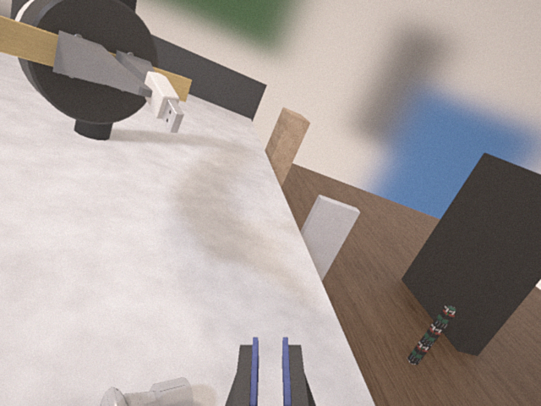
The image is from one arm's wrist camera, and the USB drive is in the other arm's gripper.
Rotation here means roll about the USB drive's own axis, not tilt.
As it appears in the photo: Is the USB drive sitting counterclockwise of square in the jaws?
yes

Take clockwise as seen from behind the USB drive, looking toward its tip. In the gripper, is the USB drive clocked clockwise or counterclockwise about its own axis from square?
clockwise
